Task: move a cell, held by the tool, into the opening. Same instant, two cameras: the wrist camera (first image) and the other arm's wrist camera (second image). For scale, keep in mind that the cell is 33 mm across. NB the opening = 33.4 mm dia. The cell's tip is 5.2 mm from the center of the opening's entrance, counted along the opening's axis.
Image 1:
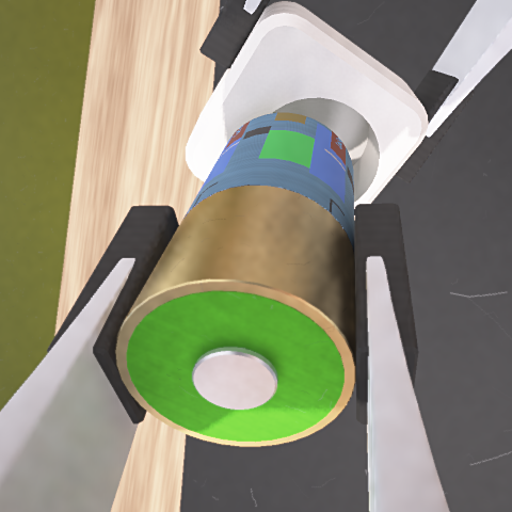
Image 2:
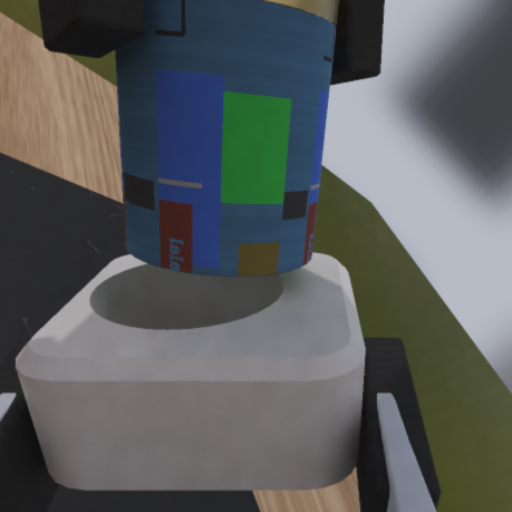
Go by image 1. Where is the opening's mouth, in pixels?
(315, 160)
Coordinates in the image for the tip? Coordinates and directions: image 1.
(287, 175)
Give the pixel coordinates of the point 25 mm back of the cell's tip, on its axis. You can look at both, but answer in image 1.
(273, 230)
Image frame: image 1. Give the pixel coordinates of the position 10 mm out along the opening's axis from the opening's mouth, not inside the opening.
(317, 178)
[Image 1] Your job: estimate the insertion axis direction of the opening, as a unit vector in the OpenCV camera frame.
[-0.10, -0.50, 0.86]
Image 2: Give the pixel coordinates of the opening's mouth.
(190, 287)
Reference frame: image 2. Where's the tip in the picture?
(221, 249)
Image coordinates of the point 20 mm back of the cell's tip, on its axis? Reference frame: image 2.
(225, 131)
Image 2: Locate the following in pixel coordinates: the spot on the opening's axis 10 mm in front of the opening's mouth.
(184, 231)
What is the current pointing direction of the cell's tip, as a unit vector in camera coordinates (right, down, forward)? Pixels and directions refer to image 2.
[-0.10, 0.91, 0.41]
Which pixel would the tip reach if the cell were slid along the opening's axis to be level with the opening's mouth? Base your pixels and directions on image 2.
(223, 276)
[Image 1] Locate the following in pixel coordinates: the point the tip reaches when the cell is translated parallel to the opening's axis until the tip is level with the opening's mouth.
(287, 166)
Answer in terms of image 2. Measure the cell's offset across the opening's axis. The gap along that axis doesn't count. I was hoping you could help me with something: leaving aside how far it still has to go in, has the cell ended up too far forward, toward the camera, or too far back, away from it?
back
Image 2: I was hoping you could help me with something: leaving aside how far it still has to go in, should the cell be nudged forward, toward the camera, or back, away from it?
forward
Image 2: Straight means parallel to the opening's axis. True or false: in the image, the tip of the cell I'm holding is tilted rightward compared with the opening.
False
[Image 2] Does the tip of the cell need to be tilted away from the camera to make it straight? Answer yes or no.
yes
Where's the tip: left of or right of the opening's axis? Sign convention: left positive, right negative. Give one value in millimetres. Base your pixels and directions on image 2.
-6.1
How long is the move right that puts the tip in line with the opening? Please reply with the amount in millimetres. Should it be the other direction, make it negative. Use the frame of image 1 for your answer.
7.3
